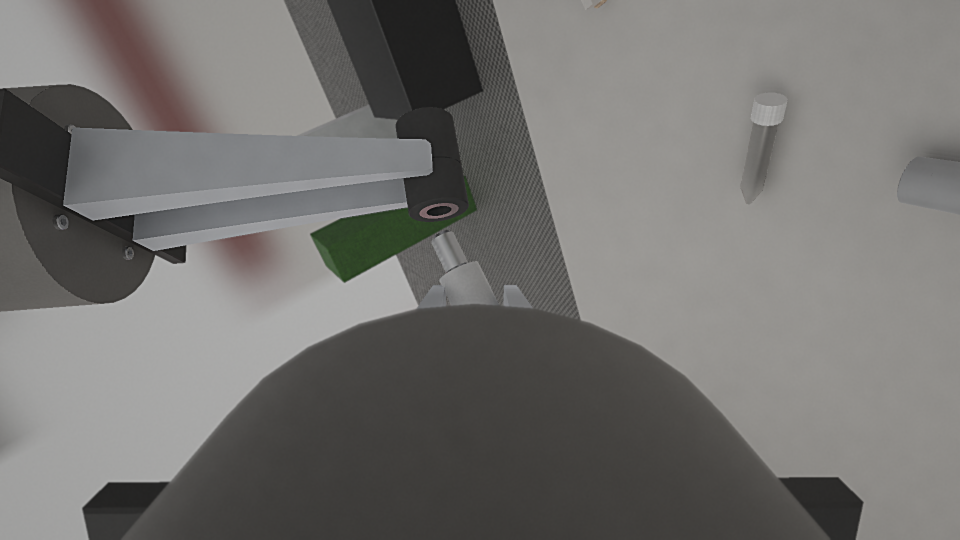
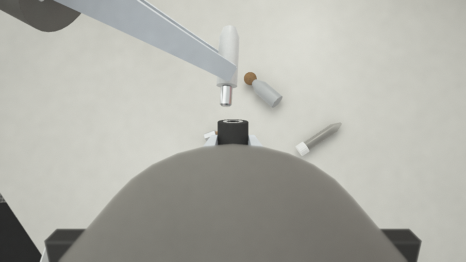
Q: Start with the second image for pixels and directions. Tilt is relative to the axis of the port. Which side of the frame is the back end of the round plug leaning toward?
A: Right
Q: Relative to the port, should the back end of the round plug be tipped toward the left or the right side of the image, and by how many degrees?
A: Toward the left side, 3.2 degrees
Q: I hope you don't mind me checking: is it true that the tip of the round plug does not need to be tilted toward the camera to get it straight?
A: Yes
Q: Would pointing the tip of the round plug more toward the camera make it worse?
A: Yes
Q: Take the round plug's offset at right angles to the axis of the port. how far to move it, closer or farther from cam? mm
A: farther, 1 mm
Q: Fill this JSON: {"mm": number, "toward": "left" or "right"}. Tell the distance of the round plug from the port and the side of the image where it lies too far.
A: {"mm": 5, "toward": "left"}
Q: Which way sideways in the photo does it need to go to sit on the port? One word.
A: right
